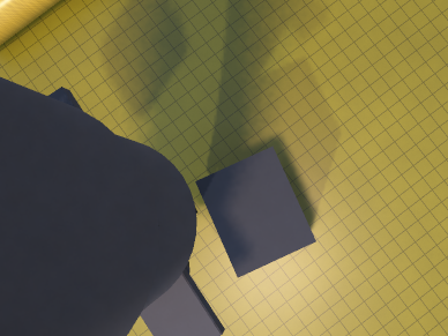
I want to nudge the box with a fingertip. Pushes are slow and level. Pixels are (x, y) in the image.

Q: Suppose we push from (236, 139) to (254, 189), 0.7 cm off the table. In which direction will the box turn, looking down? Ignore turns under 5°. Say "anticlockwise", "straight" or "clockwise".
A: straight

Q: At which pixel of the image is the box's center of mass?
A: (259, 209)

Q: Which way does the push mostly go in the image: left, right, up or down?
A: down
